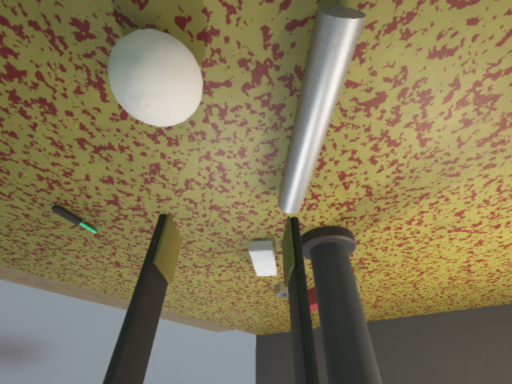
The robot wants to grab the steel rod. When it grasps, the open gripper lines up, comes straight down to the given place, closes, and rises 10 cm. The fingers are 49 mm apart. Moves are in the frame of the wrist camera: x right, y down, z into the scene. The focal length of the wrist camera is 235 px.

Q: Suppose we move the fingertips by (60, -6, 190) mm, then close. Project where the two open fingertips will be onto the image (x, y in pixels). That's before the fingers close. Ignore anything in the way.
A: (274, 200) and (313, 201)

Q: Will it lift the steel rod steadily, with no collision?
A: No.
